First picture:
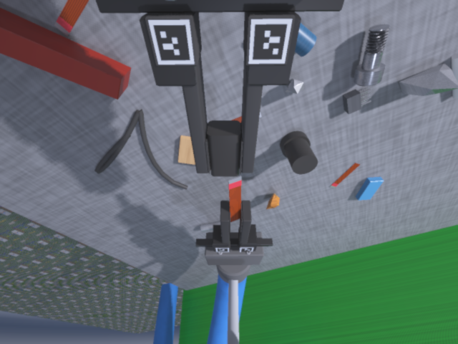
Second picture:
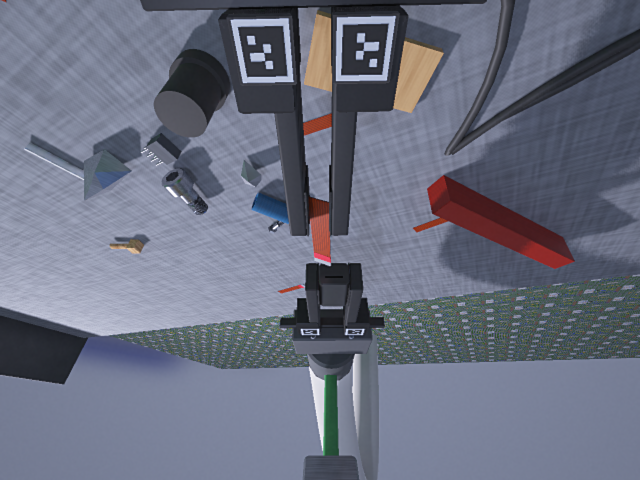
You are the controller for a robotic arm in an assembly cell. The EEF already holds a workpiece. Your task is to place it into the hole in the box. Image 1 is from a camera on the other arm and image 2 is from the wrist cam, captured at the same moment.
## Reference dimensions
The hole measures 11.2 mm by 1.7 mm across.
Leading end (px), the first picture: (234, 178)
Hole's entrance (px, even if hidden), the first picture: (225, 171)
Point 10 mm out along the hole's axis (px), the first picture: (225, 181)
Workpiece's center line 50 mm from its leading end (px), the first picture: (235, 215)
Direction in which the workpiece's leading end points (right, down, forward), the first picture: [-0.03, -0.72, -0.69]
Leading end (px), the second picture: (322, 262)
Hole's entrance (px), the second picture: (334, 276)
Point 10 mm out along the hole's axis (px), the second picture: (334, 268)
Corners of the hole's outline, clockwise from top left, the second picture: (325, 275), (342, 275), (342, 277), (325, 277)
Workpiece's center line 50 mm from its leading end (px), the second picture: (318, 209)
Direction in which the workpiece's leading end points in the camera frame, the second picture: [0.04, 0.57, 0.82]
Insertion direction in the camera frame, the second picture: [0.02, 0.59, 0.81]
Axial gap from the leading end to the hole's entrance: 11 mm
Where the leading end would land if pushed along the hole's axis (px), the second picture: (323, 271)
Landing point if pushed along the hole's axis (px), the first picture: (235, 167)

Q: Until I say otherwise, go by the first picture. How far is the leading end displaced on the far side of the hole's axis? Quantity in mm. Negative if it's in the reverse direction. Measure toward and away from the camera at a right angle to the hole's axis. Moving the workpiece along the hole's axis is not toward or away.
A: 4

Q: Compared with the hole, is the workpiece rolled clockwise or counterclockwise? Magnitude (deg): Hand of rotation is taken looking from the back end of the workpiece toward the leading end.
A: Clockwise, 23 degrees

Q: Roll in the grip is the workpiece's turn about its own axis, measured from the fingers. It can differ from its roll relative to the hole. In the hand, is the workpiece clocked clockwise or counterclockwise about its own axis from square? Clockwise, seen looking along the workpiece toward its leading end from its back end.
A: Clockwise

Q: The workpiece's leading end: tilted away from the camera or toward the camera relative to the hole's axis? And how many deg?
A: Away, 1 degree

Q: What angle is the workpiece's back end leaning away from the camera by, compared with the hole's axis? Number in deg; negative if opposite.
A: -1
